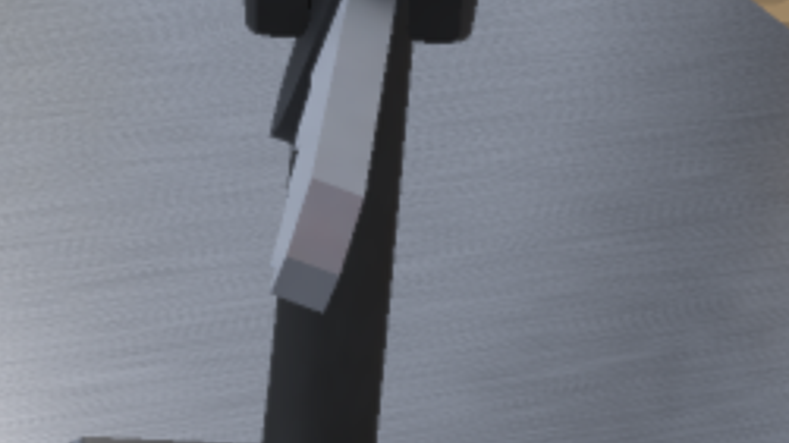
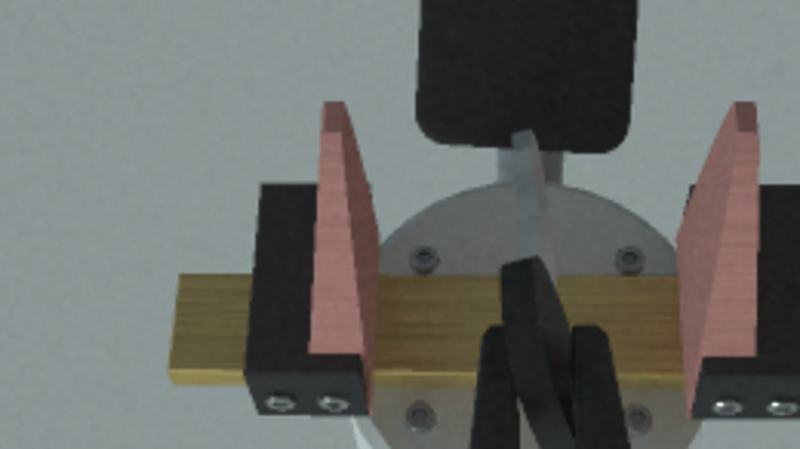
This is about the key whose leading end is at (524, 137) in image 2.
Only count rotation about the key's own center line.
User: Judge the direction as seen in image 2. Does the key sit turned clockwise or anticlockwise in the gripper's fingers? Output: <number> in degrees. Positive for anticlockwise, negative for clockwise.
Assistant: 18
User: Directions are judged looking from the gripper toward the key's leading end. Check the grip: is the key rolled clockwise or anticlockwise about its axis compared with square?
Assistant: Anticlockwise
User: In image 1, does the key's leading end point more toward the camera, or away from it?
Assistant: Toward
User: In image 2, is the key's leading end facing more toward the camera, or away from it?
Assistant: Away
